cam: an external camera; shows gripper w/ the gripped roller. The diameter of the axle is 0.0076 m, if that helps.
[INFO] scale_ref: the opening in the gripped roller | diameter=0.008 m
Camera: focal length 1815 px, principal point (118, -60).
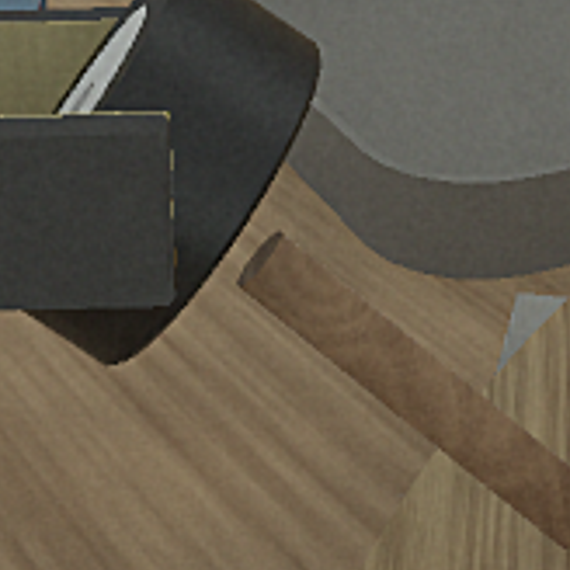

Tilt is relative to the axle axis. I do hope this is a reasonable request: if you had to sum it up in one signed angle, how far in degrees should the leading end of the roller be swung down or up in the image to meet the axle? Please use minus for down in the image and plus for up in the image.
-5°
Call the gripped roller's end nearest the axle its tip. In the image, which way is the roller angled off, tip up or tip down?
Tip up
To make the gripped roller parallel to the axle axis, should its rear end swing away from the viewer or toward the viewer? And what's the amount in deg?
1 deg away
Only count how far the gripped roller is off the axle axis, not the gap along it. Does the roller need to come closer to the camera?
Yes.
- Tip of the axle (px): (259, 258)
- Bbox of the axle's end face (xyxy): [237, 231, 281, 286]
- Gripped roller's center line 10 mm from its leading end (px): (139, 154)
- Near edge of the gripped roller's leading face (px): (245, 229)
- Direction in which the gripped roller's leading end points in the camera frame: [0.82, 0.56, 0.07]
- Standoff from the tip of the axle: 7 mm
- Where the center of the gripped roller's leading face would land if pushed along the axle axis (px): (261, 243)
